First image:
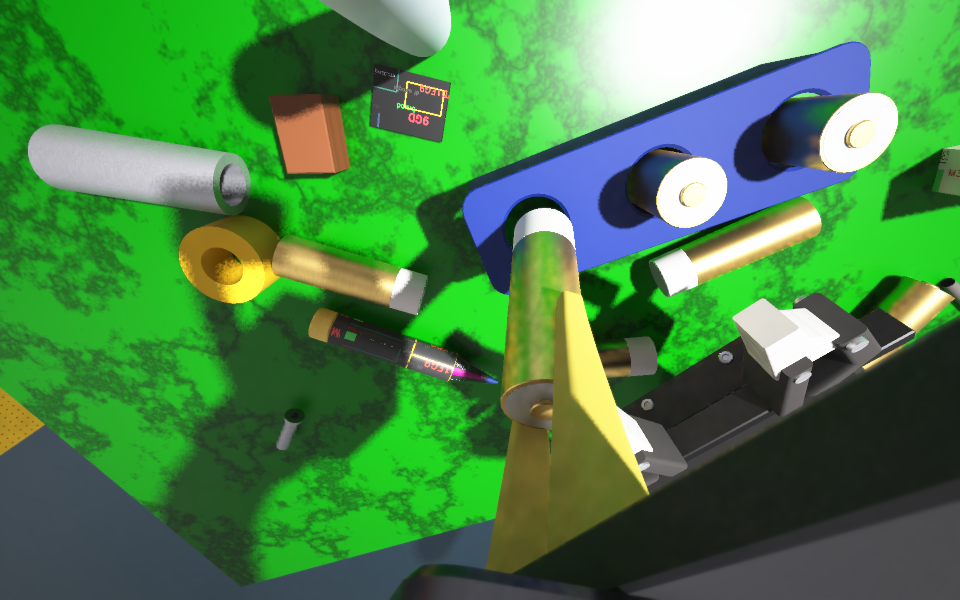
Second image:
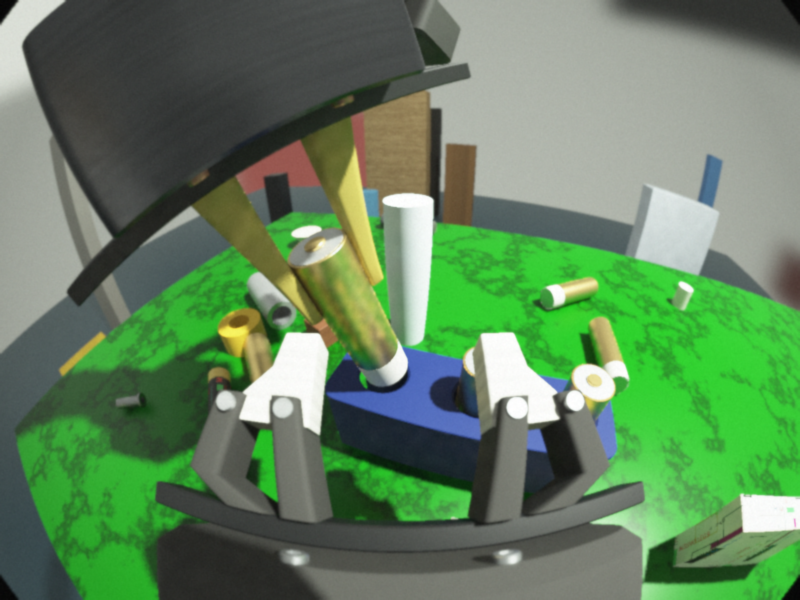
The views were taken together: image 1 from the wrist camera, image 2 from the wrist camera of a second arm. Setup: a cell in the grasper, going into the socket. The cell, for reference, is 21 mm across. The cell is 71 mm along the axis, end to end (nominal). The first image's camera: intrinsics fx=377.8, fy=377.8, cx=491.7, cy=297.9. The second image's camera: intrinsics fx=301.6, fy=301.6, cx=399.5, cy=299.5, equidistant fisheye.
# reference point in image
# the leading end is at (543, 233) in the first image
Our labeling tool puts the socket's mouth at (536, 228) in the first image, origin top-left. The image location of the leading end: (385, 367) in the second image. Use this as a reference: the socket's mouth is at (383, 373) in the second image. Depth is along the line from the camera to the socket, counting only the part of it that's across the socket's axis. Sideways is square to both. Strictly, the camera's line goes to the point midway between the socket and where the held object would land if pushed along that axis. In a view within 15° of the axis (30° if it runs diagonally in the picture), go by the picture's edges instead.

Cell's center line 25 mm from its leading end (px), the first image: (544, 278)
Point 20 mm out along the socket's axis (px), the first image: (543, 245)
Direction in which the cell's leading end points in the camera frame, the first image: [0.09, -0.69, 0.72]
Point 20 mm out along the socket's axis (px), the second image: (381, 342)
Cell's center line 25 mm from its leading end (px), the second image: (366, 334)
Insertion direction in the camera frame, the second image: [0.01, 0.83, 0.55]
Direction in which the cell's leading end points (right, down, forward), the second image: [0.29, 0.69, 0.66]
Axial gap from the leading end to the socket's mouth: 6 mm
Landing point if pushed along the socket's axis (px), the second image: (386, 375)
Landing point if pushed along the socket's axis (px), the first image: (541, 229)

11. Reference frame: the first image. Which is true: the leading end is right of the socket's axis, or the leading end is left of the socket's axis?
Right

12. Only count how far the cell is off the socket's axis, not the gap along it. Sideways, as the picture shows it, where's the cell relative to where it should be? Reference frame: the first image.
Too far right

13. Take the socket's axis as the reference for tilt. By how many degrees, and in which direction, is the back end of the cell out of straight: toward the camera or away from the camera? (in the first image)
13.9°, away from the camera

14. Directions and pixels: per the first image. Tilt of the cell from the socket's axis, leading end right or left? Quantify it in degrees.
12.8° right

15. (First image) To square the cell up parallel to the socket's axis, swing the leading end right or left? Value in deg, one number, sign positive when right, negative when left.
-12.8

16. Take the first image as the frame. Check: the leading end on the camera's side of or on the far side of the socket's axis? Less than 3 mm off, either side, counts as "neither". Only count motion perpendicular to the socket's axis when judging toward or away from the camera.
neither

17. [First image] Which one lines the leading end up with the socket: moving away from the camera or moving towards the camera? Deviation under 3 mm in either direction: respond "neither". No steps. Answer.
neither
